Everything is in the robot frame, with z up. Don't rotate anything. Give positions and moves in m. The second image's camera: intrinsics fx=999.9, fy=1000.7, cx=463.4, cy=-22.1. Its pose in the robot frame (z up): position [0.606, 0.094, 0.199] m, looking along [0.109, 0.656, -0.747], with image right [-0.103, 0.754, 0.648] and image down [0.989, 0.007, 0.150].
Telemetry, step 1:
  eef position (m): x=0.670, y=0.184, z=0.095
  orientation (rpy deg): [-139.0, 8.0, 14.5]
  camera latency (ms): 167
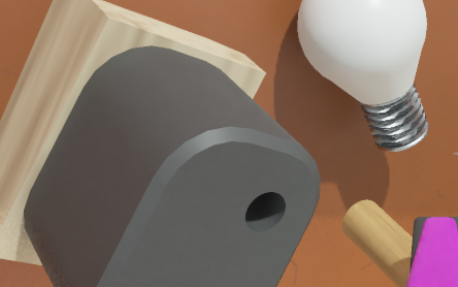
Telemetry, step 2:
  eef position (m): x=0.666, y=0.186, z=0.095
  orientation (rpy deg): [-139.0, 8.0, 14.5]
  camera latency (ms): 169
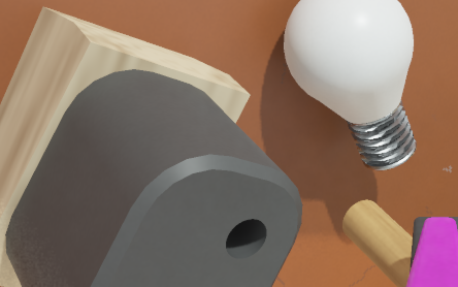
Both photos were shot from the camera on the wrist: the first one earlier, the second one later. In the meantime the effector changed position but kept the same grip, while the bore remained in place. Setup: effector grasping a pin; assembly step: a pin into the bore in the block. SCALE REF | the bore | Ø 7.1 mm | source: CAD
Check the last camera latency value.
169 ms

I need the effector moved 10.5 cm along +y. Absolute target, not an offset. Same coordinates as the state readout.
x=0.666, y=0.291, z=0.095

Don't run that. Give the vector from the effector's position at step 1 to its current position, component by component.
x=-0.004, y=0.002, z=0.000

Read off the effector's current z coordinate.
0.095
